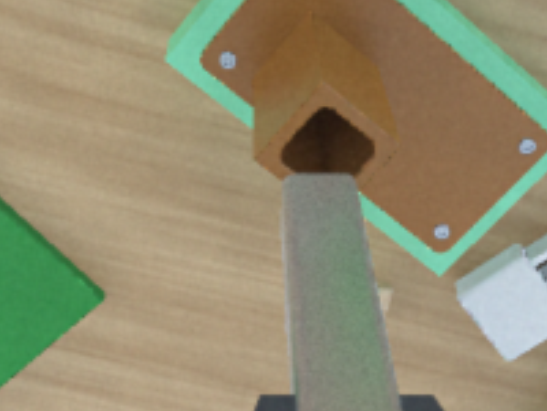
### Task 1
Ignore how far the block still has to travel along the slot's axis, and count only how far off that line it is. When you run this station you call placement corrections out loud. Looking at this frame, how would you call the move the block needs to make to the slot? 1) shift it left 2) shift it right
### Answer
2
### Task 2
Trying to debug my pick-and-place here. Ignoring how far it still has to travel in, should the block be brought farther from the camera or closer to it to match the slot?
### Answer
Closer
